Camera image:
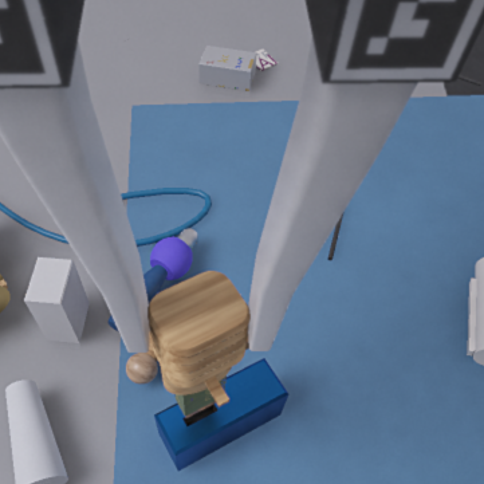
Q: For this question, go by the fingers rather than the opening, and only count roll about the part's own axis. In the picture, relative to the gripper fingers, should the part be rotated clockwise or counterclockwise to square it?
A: It should be rotated clockwise.
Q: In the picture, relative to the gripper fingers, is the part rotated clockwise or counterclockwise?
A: It's rotated counterclockwise.
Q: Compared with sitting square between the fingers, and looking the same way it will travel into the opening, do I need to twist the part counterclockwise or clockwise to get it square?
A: clockwise
